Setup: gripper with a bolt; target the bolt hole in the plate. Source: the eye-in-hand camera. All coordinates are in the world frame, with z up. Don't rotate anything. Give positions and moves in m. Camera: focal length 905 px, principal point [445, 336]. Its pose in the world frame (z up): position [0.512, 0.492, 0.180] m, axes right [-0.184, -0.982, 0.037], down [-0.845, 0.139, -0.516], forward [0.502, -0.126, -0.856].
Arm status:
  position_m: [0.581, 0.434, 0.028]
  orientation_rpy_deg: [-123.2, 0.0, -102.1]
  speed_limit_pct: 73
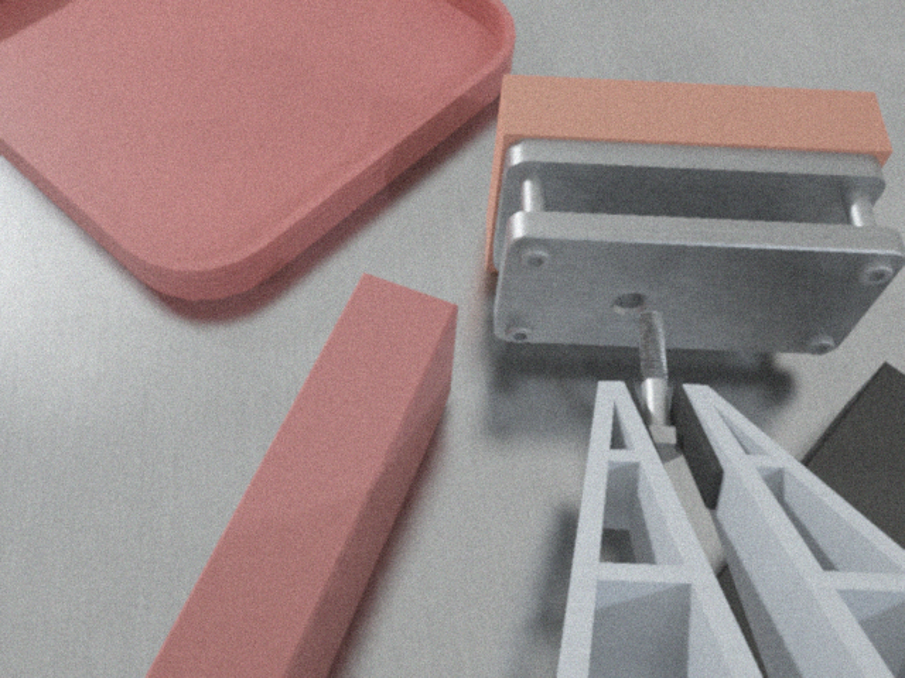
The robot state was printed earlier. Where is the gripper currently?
[0.581, 0.434, 0.028]
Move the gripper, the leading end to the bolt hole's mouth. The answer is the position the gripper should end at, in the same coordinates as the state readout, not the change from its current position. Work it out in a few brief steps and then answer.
Now at [0.581, 0.434, 0.028]
Move by [0.006, 0.002, -0.004]
x: 0.581 + 0.006 = 0.587
y: 0.434 + 0.002 = 0.436
z: 0.028 - 0.004 = 0.024
Answer: [0.587, 0.436, 0.024]
